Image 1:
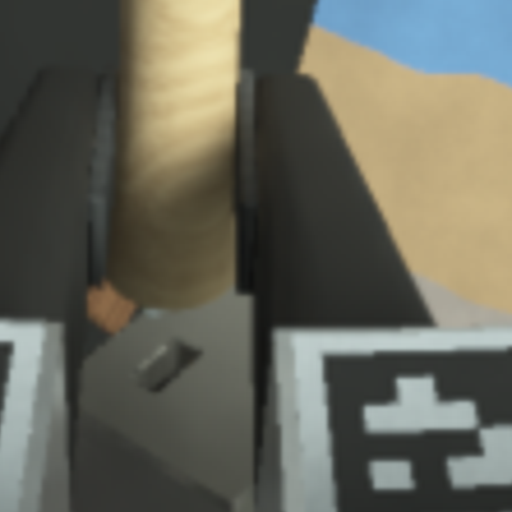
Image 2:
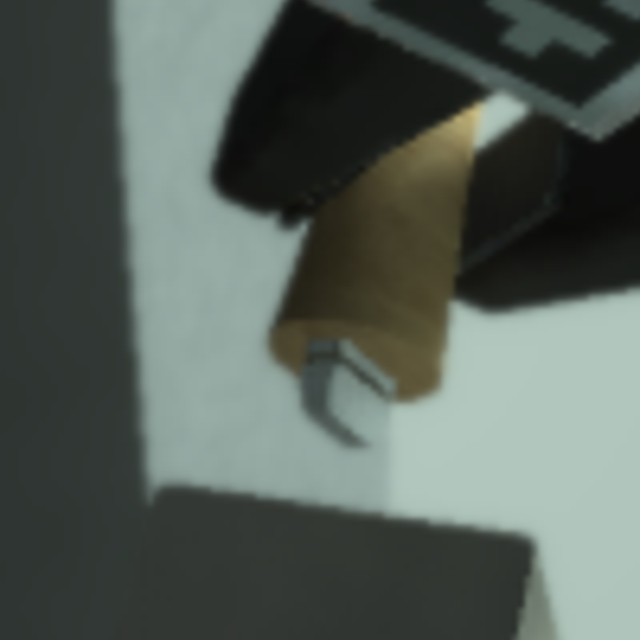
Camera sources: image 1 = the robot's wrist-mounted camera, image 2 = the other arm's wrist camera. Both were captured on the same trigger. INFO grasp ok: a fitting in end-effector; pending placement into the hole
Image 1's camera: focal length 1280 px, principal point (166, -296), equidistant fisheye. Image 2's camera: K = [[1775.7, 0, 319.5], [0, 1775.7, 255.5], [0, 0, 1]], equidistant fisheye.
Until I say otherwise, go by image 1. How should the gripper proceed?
Turn the fitting 22° counterclockwise, as seen from its rear end. Then push it straight in.
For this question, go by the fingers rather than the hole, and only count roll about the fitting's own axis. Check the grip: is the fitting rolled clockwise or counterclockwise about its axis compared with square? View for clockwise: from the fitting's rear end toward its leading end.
counterclockwise
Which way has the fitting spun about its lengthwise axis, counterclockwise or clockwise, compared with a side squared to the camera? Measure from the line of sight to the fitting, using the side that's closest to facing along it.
counterclockwise
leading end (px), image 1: (169, 302)
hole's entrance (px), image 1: (166, 364)
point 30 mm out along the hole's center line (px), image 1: (176, 144)
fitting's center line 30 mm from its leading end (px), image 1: (178, 59)
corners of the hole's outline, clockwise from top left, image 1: (130, 377), (177, 337), (202, 351), (155, 392)
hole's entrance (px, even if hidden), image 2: (307, 554)
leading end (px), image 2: (337, 430)
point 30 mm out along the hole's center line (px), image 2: (398, 184)
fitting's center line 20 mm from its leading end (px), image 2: (395, 189)
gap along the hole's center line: 9.4 mm
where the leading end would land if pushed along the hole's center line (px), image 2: (307, 554)
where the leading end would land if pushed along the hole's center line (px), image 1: (166, 364)
